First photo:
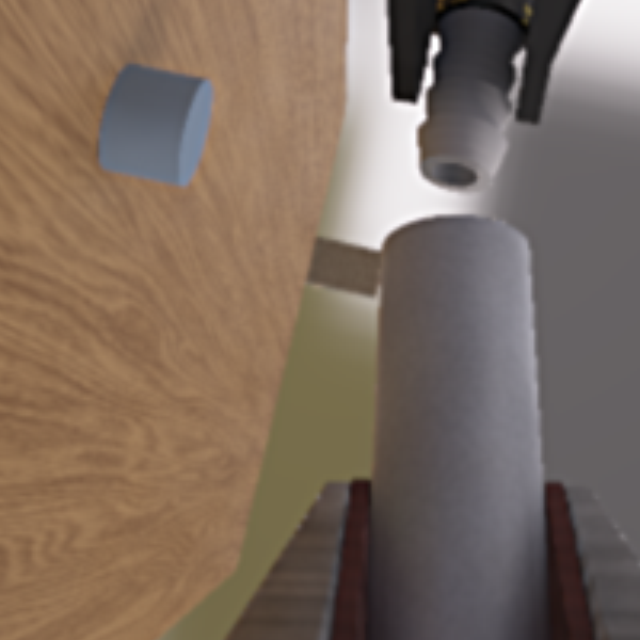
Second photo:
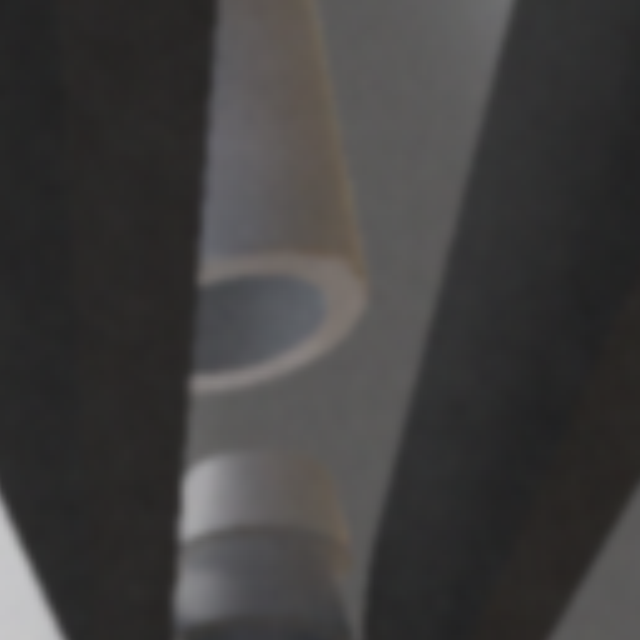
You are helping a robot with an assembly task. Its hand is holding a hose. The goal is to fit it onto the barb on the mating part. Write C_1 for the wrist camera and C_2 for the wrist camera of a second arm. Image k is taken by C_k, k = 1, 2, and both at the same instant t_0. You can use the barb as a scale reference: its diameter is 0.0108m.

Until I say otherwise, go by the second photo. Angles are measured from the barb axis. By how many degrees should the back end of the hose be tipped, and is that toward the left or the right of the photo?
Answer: 9.5°, toward the right.

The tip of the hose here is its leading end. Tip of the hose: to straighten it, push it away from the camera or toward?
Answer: Toward

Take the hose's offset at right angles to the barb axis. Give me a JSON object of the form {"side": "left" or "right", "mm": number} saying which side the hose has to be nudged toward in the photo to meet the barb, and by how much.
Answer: {"side": "right", "mm": 1.4}

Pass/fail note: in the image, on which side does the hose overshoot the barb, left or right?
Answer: Left
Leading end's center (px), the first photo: (454, 247)
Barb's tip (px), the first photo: (454, 174)
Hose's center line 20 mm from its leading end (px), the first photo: (456, 439)
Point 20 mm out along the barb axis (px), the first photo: (423, 344)
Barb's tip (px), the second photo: (257, 483)
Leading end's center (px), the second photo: (232, 326)
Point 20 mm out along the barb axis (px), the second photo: (255, 155)
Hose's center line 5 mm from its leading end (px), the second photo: (217, 244)
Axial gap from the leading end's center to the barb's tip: 9.1 mm
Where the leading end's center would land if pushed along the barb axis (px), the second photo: (233, 478)
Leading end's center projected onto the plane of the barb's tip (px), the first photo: (467, 174)

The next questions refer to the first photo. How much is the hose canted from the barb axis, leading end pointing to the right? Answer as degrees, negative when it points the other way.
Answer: -9.5

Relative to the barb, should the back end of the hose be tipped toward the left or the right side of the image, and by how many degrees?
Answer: Toward the left side, 9.5 degrees
